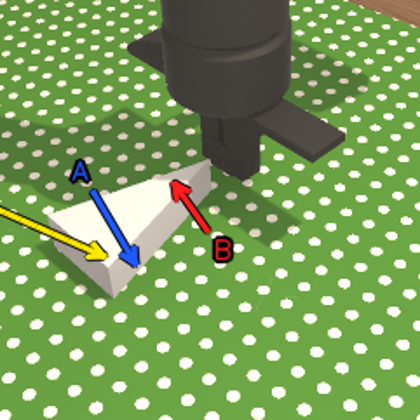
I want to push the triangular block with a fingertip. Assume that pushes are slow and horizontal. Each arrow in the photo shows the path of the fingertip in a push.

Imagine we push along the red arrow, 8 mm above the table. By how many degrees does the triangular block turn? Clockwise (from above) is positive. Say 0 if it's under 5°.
-33
